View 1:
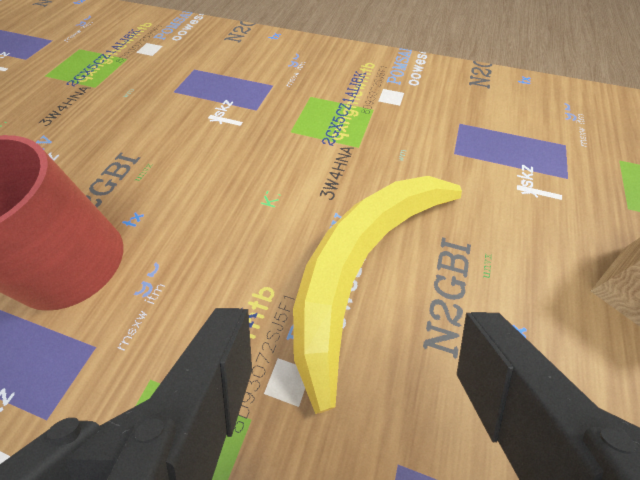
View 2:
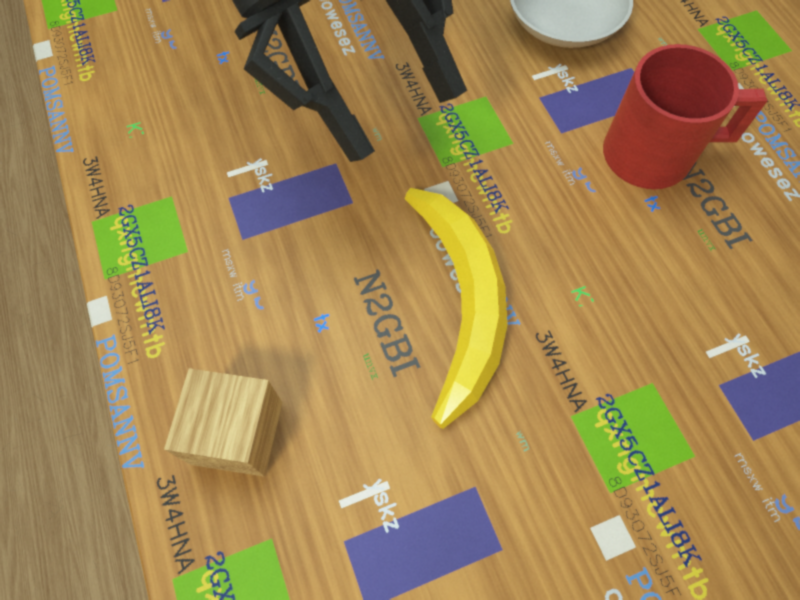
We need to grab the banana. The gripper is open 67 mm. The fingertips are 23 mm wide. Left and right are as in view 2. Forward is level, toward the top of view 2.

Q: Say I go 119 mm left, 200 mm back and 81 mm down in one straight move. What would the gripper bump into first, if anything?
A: The wooden cube
